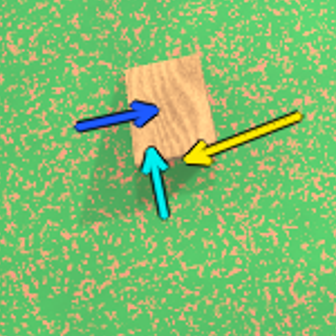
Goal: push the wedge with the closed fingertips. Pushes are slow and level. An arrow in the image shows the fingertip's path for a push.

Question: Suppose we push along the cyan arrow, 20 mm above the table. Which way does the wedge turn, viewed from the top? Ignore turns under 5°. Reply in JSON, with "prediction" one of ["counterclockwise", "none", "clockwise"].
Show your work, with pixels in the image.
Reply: The push goes from (164, 215) to (151, 151).
In the image, it goes mostly up.
The center of mass is at (172, 121). Projected to the push's height, it's at (169, 118).
The push's line passes left of the center of mass.
Pushing up, left of the center of mass, turns it clockwise.
Answer: {"prediction": "clockwise"}
